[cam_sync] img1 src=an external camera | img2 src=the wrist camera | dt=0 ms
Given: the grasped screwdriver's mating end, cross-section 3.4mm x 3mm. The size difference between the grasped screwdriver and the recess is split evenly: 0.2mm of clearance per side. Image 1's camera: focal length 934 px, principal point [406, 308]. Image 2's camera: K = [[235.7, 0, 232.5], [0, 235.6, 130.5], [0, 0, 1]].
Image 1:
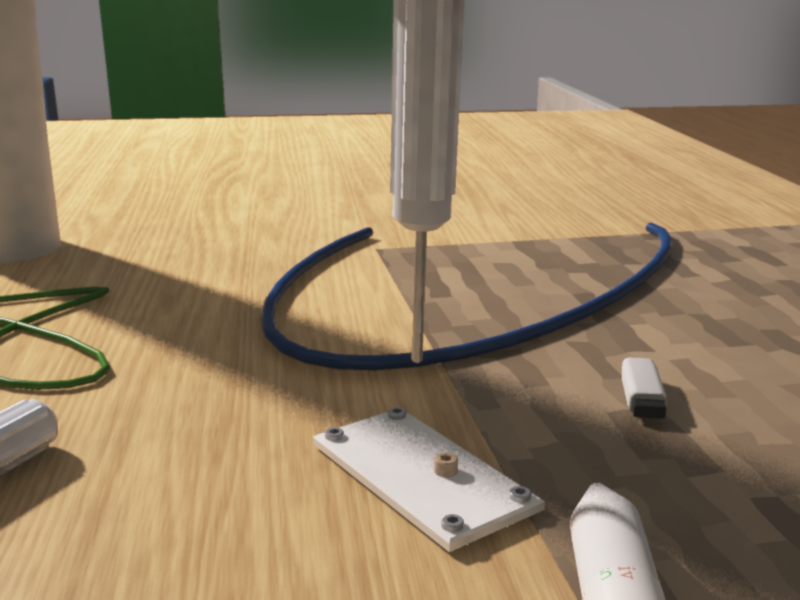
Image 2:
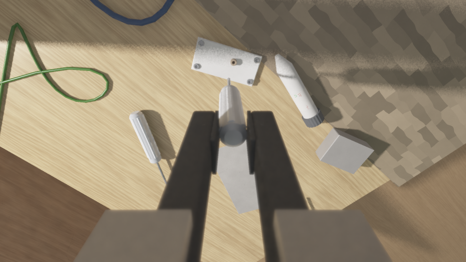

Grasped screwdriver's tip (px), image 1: [417, 360]
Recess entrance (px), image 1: [446, 457]
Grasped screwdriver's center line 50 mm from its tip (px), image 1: [422, 203]
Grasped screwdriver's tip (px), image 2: [228, 79]
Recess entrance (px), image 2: [233, 62]
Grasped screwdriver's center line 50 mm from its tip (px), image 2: [230, 95]
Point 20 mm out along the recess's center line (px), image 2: [233, 66]
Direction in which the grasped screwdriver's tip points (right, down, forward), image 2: [-0.04, -0.48, 0.88]
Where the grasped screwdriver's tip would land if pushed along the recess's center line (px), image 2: [229, 70]
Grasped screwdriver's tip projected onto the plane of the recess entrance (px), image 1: [416, 464]
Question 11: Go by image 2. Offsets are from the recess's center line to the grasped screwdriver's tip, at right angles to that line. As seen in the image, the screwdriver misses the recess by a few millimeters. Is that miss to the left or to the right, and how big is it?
To the left, 5 mm
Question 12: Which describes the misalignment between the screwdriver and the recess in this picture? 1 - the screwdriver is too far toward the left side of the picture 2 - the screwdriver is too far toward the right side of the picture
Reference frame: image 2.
1
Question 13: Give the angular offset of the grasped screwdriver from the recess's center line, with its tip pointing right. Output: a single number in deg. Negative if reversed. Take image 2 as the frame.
-2
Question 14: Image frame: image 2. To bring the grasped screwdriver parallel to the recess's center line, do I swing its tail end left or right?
Left
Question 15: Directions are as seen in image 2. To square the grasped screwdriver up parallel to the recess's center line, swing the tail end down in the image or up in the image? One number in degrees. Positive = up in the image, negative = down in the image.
1
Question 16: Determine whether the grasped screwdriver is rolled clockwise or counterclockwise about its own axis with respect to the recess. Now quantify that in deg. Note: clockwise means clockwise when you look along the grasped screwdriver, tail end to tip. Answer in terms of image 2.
Unclear from this view: somewhere between 1 deg counterclockwise and 33 deg counterclockwise. A closer look or another angle would help.
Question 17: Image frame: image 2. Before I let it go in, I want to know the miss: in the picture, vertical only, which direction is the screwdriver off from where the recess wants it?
Down
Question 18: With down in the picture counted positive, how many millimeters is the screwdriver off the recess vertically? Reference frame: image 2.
9 mm
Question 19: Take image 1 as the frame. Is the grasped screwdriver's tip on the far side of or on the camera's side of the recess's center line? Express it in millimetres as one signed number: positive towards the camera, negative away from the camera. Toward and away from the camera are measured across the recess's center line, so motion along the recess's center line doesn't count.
4
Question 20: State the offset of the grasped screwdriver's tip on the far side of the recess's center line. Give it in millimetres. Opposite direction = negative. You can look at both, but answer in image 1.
-4
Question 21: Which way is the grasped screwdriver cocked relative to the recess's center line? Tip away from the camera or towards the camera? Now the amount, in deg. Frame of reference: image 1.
Away, 2 deg
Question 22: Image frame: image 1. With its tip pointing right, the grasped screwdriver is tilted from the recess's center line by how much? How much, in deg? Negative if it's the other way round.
-1
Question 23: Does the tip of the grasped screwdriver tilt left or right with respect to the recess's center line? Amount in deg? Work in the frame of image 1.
Left, 1 deg
